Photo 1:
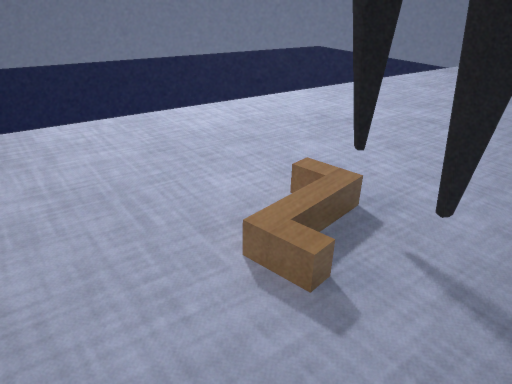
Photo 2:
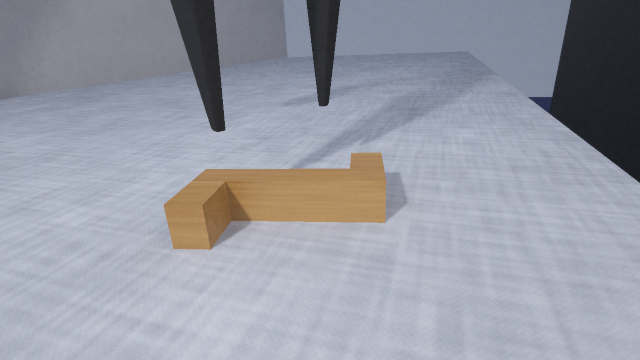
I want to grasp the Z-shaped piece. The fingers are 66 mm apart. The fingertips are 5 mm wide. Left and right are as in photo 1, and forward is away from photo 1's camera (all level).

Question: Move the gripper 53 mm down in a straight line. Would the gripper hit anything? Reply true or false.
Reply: true
